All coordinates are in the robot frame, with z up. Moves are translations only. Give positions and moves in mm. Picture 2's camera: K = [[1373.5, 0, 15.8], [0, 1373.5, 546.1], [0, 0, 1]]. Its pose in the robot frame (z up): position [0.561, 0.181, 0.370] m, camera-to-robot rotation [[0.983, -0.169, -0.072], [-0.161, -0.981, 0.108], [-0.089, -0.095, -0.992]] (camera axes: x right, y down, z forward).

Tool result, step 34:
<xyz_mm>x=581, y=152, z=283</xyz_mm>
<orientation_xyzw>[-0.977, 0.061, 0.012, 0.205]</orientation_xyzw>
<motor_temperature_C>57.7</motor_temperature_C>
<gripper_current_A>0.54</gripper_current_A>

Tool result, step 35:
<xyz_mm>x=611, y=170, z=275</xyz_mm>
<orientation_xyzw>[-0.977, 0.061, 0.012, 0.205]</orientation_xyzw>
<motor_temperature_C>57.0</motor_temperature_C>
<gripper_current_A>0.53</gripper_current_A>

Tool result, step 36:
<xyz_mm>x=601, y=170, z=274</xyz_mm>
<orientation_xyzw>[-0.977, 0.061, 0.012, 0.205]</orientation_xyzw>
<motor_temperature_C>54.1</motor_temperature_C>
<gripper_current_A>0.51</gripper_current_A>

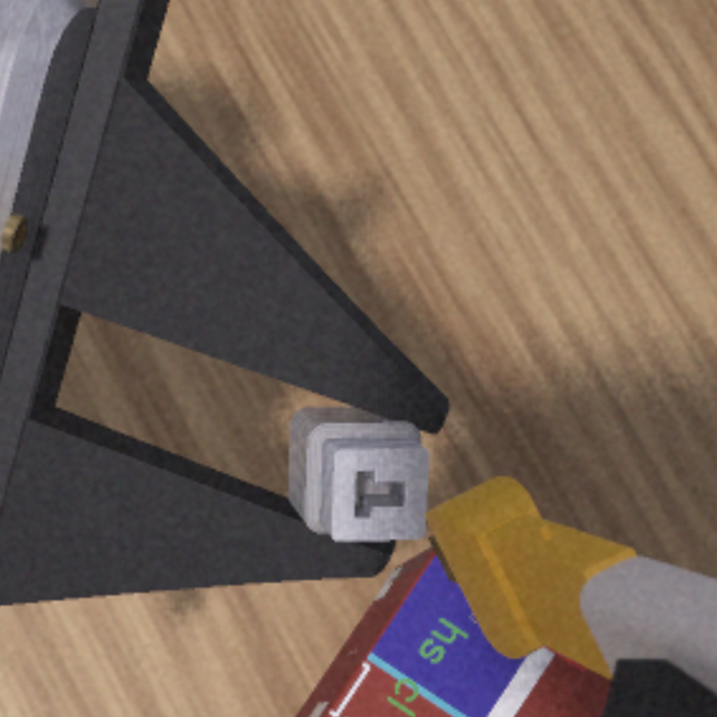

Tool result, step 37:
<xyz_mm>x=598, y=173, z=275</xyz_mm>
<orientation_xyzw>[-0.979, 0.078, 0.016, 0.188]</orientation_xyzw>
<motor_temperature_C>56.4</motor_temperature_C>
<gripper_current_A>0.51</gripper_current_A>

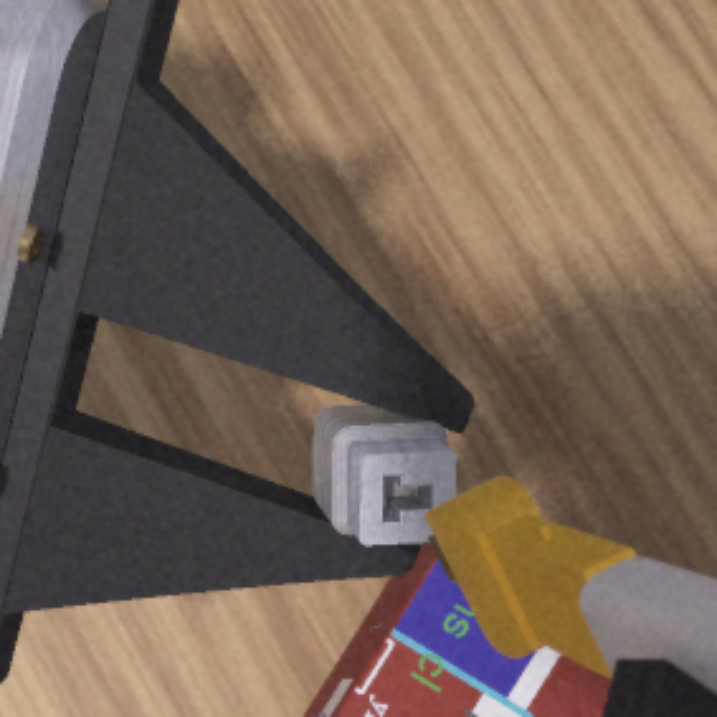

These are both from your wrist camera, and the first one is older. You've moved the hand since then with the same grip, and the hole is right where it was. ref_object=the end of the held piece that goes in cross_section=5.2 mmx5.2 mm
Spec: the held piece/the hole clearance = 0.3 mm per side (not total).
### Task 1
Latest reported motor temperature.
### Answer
56.4 C

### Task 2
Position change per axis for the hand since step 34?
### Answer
x=17, y=21, z=-8

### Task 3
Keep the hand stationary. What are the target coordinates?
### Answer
x=598, y=173, z=275
